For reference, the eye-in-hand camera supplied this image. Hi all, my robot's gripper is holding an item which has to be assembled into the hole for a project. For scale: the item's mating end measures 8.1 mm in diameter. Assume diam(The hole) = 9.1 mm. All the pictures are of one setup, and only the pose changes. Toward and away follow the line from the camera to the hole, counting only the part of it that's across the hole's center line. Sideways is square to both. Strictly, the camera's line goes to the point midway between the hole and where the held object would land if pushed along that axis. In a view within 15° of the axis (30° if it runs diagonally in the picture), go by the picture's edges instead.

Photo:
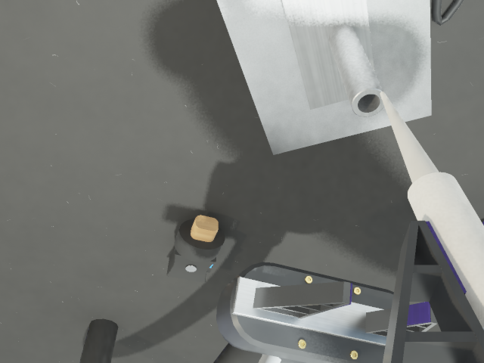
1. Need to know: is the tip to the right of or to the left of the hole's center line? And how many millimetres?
6 mm right
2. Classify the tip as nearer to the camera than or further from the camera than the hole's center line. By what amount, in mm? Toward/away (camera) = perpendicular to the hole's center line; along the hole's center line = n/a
10 mm nearer
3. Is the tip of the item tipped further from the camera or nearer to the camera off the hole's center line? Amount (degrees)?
3° further
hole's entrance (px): (368, 103)
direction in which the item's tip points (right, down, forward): [0.01, -0.65, 0.76]
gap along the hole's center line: 12 mm

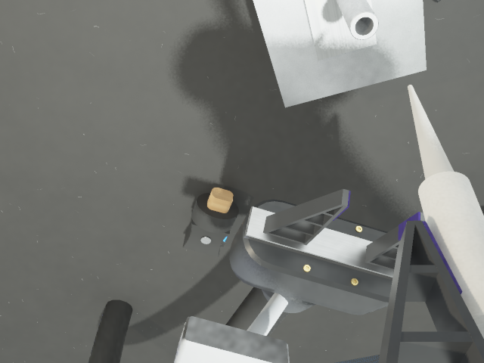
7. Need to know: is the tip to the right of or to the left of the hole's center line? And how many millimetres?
4 mm right
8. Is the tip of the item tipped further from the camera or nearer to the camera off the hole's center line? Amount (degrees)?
0°
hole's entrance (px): (364, 26)
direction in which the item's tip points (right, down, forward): [0.13, -0.68, 0.72]
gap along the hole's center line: 68 mm

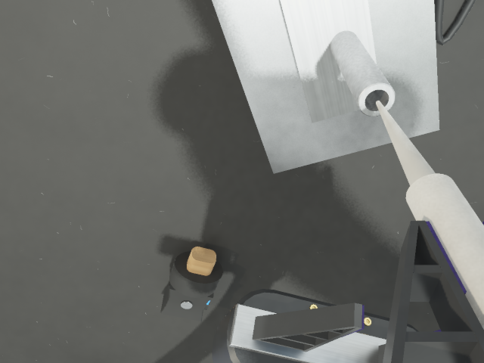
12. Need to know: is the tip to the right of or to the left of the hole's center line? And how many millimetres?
0 mm
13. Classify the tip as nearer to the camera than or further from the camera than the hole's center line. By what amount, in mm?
0 mm
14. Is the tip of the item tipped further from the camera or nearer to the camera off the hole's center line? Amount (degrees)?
0°
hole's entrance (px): (376, 100)
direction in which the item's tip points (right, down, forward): [0.00, -0.61, 0.79]
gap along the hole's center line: 2 mm

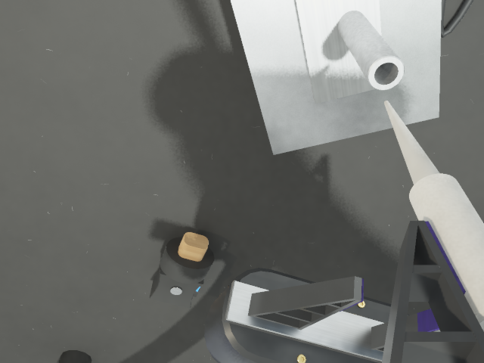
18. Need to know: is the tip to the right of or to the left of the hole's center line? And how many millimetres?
1 mm left
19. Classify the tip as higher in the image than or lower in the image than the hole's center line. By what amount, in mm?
7 mm lower
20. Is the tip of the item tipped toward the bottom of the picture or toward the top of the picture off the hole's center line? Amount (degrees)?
0°
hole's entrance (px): (386, 73)
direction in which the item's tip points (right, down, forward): [0.04, -0.61, 0.79]
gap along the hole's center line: 10 mm

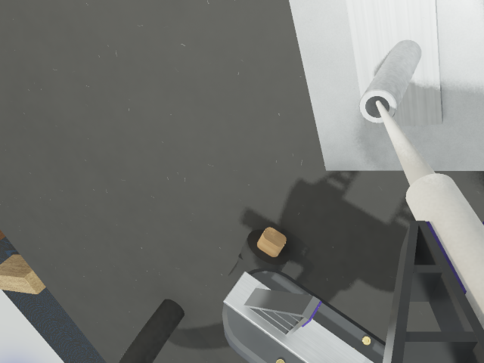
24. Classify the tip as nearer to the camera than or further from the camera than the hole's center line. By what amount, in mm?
2 mm nearer
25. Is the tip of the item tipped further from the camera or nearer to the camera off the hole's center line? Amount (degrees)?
8° further
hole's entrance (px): (377, 107)
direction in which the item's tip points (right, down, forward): [0.00, -0.61, 0.79]
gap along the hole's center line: 1 mm
